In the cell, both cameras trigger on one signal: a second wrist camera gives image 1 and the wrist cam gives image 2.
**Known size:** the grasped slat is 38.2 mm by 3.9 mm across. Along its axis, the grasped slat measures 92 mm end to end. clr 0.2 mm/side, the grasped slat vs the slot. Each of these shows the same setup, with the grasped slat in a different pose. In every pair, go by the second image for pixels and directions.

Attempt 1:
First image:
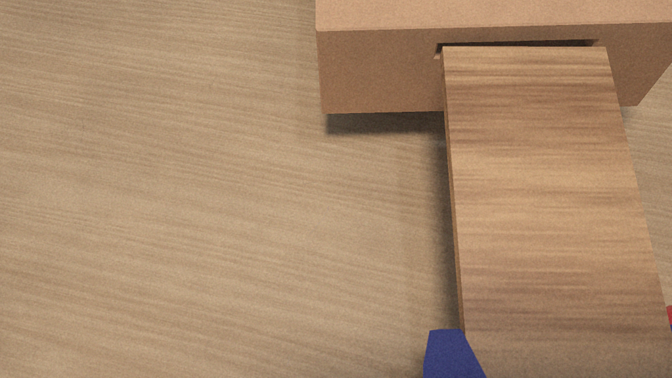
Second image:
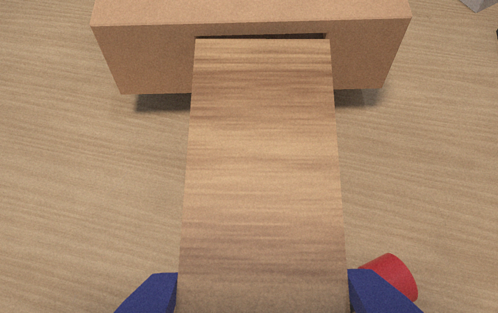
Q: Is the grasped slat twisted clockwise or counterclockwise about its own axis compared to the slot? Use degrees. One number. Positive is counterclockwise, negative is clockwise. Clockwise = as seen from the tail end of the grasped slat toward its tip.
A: 0
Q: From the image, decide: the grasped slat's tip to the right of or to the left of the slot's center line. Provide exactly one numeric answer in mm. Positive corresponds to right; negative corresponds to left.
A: 0.3
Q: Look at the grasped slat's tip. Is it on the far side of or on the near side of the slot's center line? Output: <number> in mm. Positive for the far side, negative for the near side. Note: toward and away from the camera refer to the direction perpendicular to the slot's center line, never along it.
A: -2.5
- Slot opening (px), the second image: (261, 41)
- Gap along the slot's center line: 3.3 mm

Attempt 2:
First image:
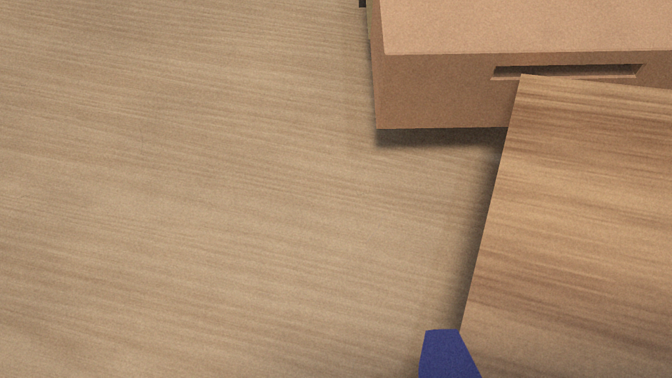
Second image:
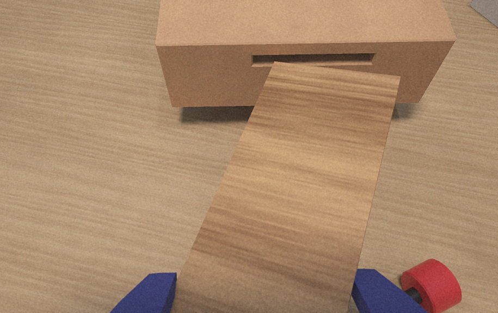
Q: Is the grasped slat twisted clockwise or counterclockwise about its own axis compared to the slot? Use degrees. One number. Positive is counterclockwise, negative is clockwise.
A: 11
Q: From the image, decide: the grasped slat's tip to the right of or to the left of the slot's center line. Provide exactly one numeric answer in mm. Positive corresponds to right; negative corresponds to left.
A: 5.9
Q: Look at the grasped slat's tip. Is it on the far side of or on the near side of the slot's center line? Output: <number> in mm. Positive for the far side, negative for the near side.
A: -0.7
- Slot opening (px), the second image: (313, 60)
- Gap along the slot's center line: 7.4 mm

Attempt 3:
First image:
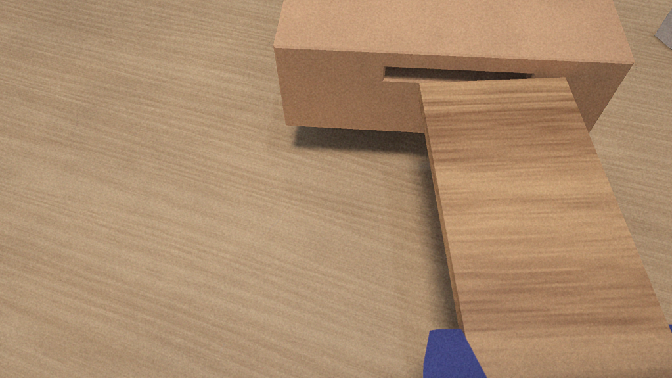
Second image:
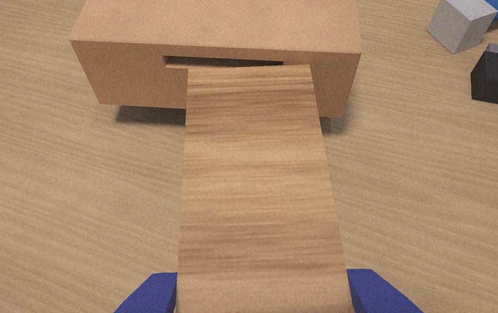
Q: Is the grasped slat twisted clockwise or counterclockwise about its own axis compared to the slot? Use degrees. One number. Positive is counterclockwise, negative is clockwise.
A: 0
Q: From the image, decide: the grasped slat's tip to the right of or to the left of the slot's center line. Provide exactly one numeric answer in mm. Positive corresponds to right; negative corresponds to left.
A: 8.5
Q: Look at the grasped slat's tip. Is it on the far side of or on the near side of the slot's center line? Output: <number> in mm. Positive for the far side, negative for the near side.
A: -1.4
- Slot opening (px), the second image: (223, 64)
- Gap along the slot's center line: 2.5 mm

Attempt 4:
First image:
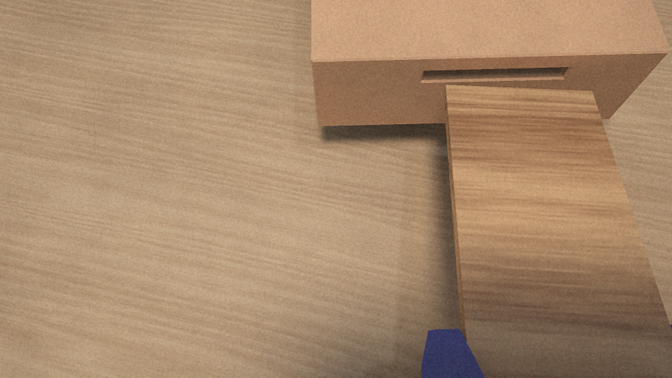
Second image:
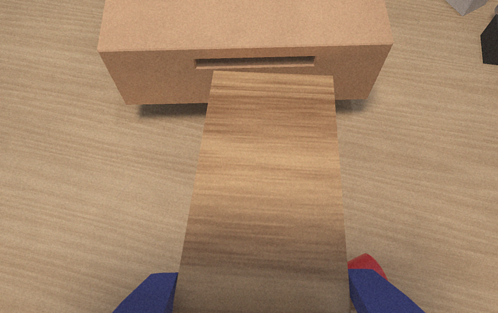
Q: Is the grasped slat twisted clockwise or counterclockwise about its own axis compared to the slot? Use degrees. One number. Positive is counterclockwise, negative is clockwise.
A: 0
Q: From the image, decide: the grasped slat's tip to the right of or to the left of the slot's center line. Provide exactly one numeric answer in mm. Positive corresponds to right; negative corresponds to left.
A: 5.5
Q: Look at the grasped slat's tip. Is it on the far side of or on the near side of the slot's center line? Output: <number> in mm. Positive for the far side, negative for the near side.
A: 2.1
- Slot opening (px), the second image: (255, 62)
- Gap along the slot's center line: 4.6 mm
